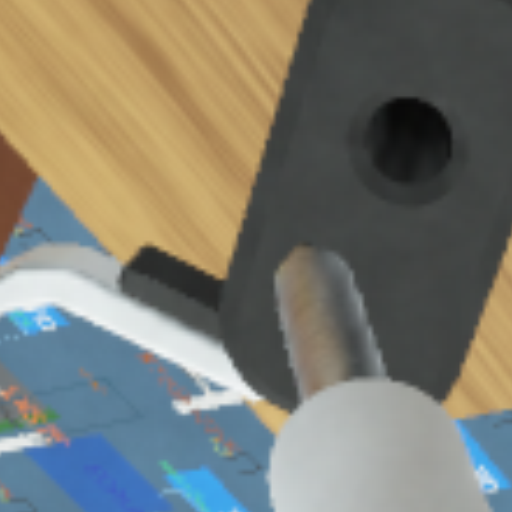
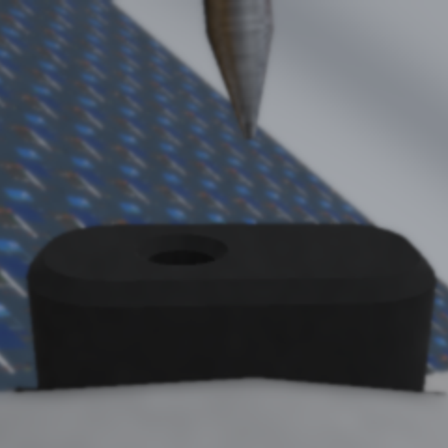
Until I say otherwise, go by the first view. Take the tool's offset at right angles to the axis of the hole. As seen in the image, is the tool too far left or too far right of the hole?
Too far left
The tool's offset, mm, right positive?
-4.6 mm
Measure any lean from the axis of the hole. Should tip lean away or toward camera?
toward
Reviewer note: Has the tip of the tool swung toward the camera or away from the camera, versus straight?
The tip has swung 4.9° away from the camera.
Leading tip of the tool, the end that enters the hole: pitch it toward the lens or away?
Toward the lens
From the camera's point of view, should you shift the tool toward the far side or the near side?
The near side
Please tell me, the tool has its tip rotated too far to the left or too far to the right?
Too far to the left.
